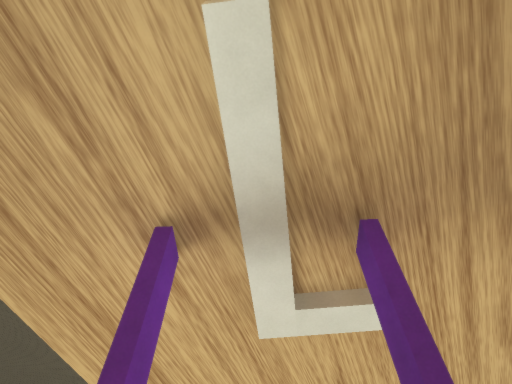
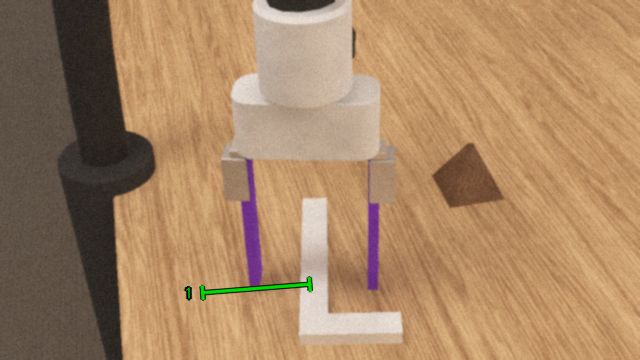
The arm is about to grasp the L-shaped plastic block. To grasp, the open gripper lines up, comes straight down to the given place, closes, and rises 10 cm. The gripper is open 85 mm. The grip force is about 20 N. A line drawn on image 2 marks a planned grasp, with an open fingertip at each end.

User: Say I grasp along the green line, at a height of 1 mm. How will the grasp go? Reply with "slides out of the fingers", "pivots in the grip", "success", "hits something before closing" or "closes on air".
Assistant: hits something before closing
